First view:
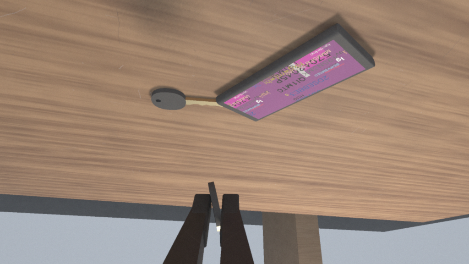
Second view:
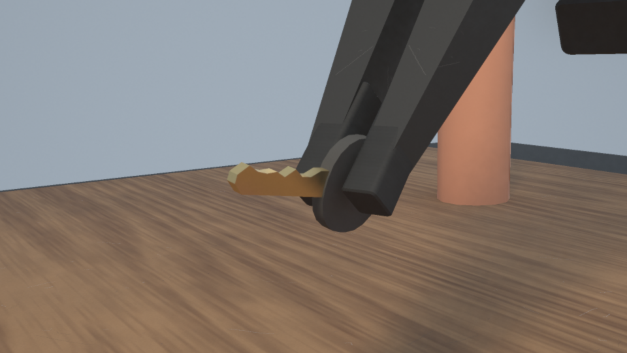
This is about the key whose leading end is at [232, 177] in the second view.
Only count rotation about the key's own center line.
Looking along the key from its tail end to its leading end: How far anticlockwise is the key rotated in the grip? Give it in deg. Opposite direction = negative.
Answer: +14

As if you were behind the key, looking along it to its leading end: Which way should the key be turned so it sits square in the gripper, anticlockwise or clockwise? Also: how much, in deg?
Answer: 14° clockwise

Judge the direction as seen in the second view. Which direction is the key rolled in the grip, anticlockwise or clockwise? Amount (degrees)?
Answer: 14° clockwise

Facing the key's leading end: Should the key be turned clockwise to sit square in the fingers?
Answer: No
